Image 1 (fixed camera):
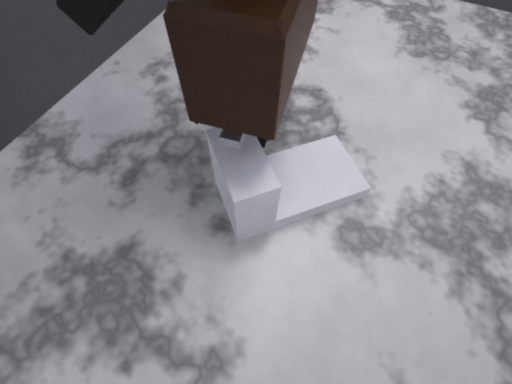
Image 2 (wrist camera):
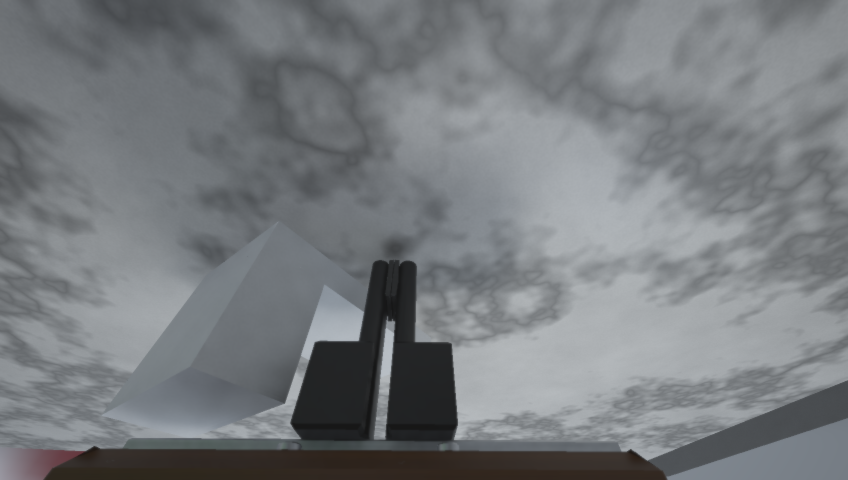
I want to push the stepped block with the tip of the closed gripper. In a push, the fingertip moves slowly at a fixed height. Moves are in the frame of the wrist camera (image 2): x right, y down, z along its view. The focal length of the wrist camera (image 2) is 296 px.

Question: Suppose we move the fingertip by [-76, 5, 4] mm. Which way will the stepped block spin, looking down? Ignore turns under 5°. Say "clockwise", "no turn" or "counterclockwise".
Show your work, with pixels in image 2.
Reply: The push goes from [395, 273] to [225, 283].
In image 2, it goes mostly left.
The center of mass is at [288, 329]. Projected to the push's height, it's at [298, 303].
The push's line passes above the center of mass.
Pushing left, above the center of mass, turns it counterclockwise.
Answer: counterclockwise

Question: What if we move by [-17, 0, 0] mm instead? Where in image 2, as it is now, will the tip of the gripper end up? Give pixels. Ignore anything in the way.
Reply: [355, 273]
